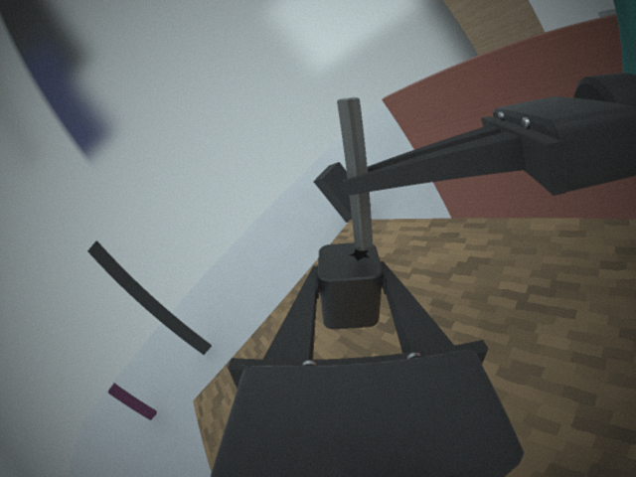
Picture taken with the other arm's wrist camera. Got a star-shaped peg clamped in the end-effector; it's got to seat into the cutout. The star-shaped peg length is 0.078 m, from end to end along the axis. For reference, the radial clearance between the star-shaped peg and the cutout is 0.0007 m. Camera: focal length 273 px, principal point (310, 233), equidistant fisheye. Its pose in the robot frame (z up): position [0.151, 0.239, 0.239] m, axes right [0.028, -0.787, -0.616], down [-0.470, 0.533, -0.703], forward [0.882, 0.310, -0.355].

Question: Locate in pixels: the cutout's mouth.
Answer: (359, 254)
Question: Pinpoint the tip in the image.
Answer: (364, 245)
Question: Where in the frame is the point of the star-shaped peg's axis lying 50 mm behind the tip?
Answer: (355, 157)
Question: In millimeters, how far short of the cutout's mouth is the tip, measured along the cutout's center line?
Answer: 5.5 mm
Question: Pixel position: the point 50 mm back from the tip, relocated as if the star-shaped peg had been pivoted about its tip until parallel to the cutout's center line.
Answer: (362, 155)
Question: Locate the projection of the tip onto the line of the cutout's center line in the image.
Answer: (359, 246)
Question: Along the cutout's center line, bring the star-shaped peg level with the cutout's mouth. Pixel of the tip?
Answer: (364, 254)
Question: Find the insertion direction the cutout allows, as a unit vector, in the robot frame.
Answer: [0.02, 0.53, -0.85]
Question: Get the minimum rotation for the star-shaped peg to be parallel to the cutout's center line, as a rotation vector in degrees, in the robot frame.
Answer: [4, 2, 2]
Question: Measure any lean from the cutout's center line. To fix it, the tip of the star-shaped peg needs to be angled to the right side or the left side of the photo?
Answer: It needs to be angled to the left side.
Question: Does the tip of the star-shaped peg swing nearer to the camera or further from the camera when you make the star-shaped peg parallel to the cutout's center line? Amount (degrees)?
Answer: Nearer, 3 deg
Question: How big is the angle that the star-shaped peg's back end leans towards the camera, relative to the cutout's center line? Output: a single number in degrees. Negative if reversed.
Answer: 3
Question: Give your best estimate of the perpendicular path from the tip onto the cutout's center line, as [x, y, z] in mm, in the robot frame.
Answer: [0.2, 1.9, 1.2]
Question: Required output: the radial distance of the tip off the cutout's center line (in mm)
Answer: 2.3 mm
